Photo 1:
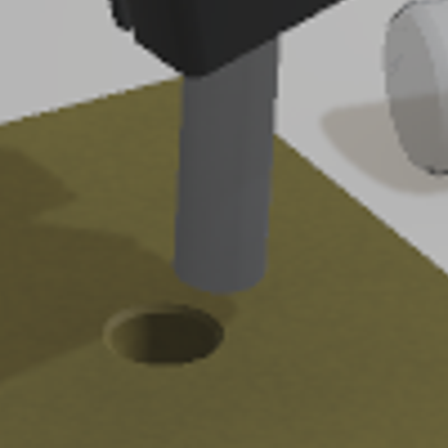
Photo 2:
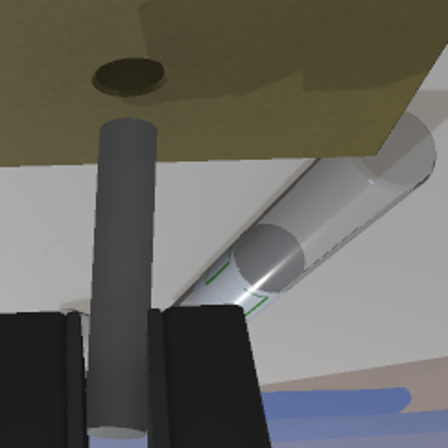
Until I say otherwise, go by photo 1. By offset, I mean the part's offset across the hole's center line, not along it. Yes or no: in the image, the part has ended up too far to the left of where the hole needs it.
No
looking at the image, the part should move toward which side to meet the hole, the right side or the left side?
the left side
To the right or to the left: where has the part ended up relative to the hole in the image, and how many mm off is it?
To the right, 3 mm
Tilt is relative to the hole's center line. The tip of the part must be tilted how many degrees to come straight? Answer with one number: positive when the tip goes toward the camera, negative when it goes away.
+4°
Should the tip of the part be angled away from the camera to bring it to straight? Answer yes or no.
no
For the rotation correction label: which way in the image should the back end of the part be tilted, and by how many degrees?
Left, 2°
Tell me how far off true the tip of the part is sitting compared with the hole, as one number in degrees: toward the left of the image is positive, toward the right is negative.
2°
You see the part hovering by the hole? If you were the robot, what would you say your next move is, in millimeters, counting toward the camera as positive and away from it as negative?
+2 mm
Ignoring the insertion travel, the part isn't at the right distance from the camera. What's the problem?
It's too far from the camera.
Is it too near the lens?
No
